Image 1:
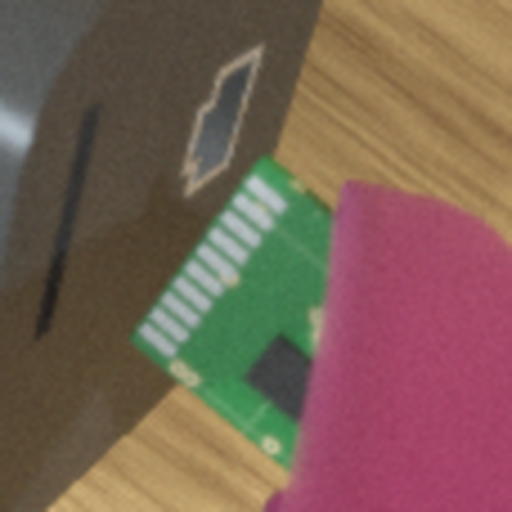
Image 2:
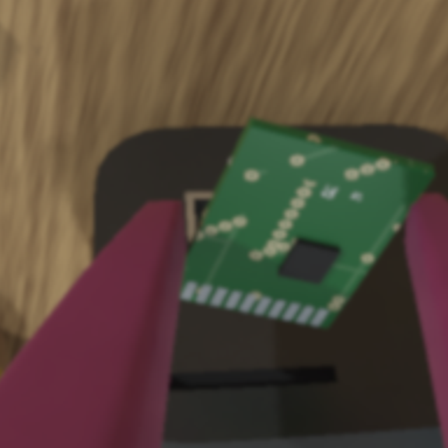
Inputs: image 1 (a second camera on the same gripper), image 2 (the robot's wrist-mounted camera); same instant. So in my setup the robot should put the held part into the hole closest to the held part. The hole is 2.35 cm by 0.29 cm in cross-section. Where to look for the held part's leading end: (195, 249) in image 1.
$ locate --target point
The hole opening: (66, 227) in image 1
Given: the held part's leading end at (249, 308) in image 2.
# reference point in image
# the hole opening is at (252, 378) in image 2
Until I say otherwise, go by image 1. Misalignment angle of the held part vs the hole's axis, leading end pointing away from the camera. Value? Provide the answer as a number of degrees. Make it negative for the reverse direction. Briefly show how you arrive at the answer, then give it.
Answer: If it were straight, the held part would be seen about 73° from end-on
It's seen about 83° from end-on
Its rear end leans 83 - 73 = 10° further from the camera, so its leading end points nearer to the camera
Final answer: -10
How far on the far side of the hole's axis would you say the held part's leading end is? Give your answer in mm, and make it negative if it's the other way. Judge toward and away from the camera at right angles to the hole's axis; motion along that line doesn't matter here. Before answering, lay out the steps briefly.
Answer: Image 1: leading end at (195, 249), hole at (66, 227)
Image 2: leading end at (249, 308), hole at (252, 378)
Let g be the gap along the axis, d the offset away from image 1's camera, and s the offset downward in image 1
s ≈ -3.4 mm
In image 1 it looks 10.2 mm out along the axis: 0.93 g + 0.37 d + 0.01 s = 10.2
In image 2 it looks 9.1 mm out along the axis: 0.51 g + 0.79 d - 0.33 s = 9.1
Solving: g = 9.4 mm, d = 4.0 mm
Final answer: 4.0
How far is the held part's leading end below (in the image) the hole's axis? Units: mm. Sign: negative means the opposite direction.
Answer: -3.4
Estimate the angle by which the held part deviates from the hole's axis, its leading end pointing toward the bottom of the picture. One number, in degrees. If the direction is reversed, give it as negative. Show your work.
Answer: Leading end at (195, 249)
10 mm back along its center line: (285, 325)
If it were straight, that would be at (297, 302)
The difference has a component of 25.6 px toward the bottom of the picture
At about 11.74 px/mm, that's 25.6 / 11.74 = 2.2 mm
Its rear end leans asin(2.2 / 10) = 13° that way, so its leading end points toward the top of the picture
Final answer: -13
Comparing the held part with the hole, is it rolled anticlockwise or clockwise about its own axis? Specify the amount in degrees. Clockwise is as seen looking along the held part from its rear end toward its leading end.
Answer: clockwise, 5 degrees
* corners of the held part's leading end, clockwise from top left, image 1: (260, 157), (267, 152), (136, 332), (128, 339)
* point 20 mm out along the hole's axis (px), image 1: (275, 336)
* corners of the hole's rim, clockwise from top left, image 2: (166, 373), (335, 364), (338, 382), (167, 391)
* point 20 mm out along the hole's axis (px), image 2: (262, 294)
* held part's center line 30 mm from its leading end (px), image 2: (338, 158)
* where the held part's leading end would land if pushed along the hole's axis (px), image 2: (244, 346)
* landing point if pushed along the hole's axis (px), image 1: (100, 200)
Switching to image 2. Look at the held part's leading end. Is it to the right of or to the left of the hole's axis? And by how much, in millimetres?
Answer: left, 1.5 mm
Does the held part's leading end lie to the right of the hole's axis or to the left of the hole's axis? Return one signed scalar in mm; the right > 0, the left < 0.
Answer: -1.5
